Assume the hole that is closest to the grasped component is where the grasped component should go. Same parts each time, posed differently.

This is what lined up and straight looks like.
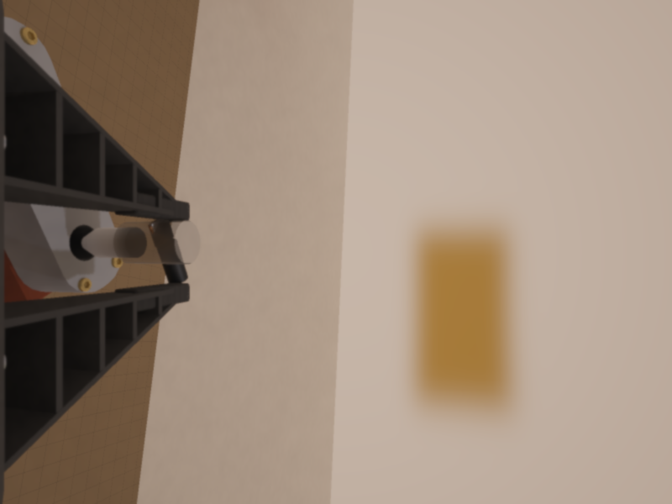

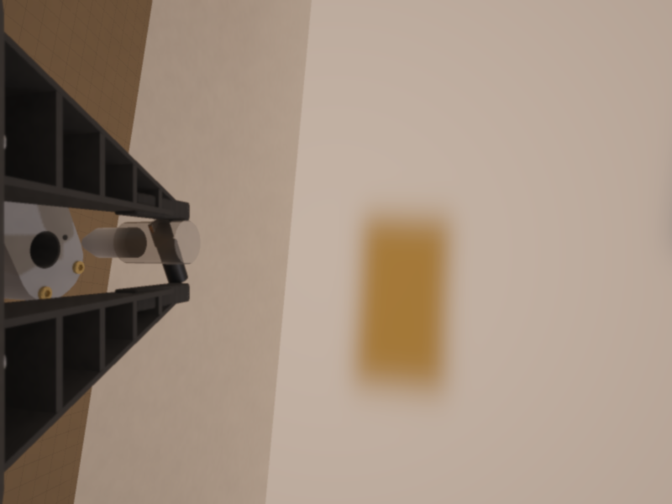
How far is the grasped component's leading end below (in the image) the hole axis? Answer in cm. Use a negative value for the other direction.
-0.32
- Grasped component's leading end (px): (87, 242)
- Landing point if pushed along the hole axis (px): (63, 241)

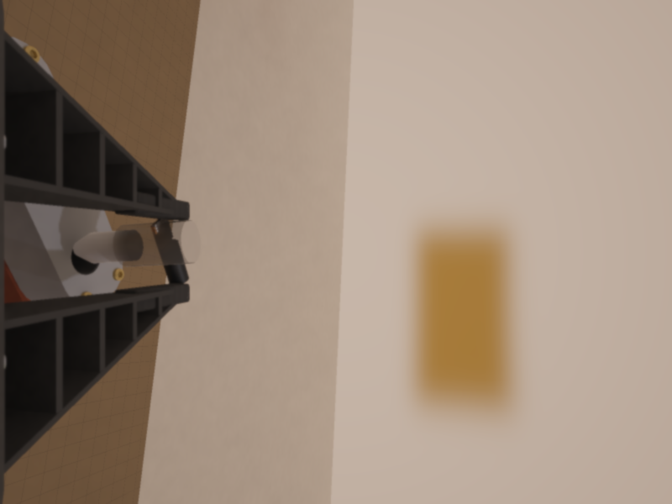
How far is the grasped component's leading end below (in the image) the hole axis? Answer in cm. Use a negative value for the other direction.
-0.28
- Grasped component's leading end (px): (78, 248)
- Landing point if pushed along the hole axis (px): (72, 248)

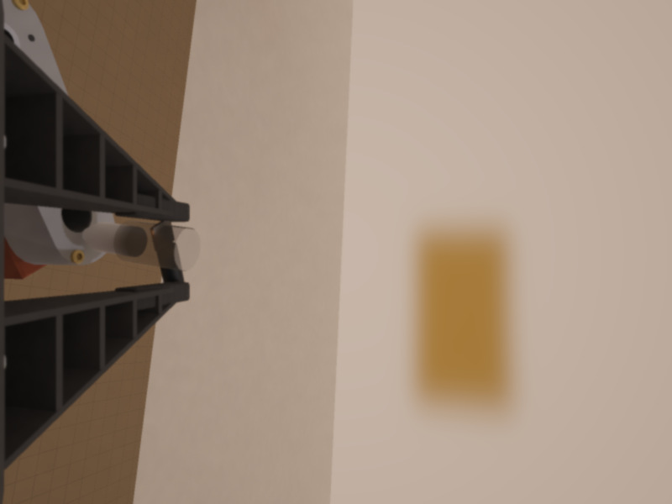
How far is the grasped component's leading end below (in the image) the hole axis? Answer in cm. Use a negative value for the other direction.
0.72
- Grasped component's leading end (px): (87, 234)
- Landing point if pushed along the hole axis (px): (81, 234)

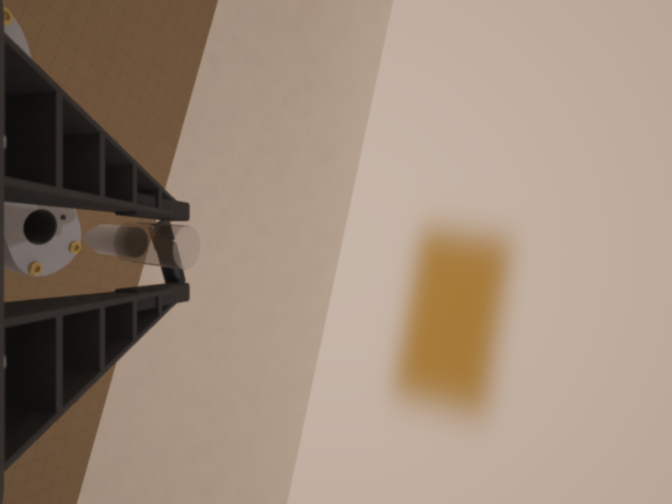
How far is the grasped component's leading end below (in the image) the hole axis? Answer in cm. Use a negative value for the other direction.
0.04
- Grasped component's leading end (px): (89, 237)
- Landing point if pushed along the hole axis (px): (53, 230)

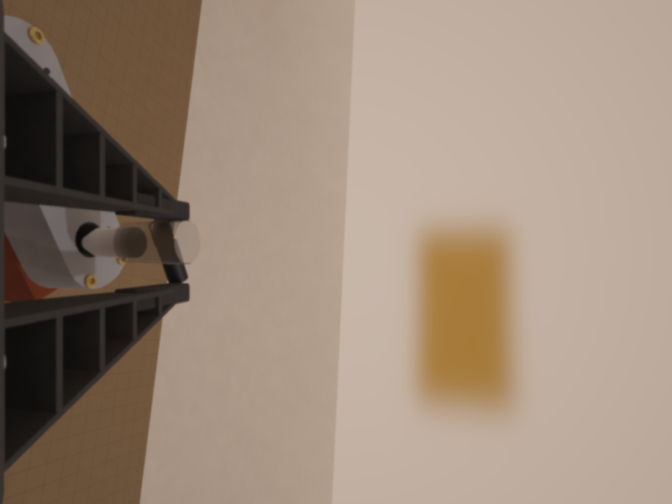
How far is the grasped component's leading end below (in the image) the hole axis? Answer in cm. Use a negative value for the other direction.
0.11
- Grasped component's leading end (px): (87, 242)
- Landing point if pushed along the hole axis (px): (85, 242)

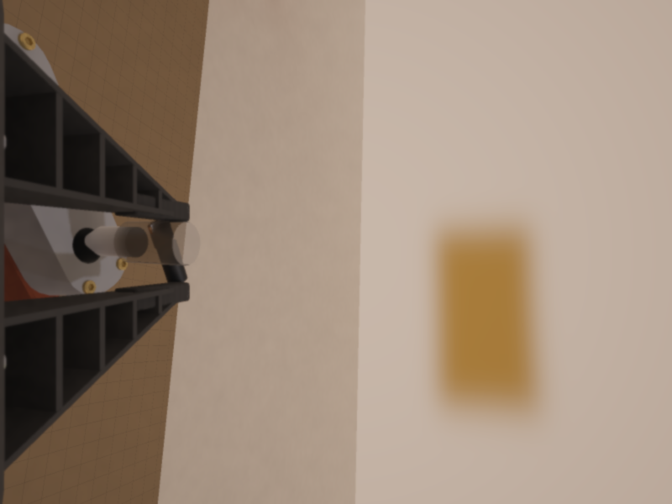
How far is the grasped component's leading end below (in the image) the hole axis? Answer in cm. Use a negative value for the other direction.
-0.17
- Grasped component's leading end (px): (90, 240)
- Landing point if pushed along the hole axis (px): (89, 240)

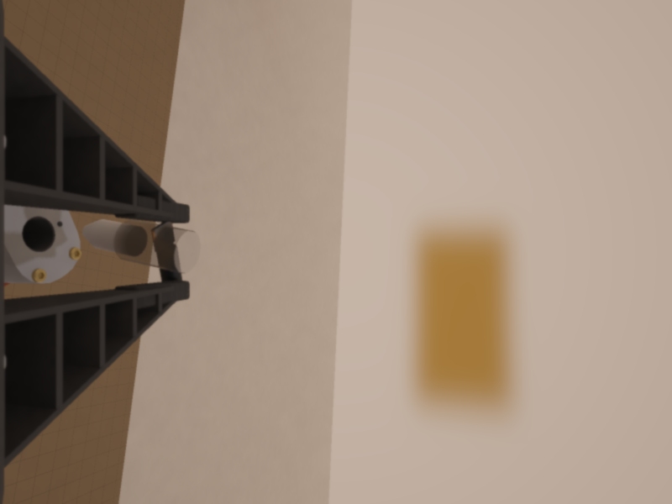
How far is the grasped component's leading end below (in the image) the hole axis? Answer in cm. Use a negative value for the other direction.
-0.08
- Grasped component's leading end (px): (87, 231)
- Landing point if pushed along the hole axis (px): (44, 231)
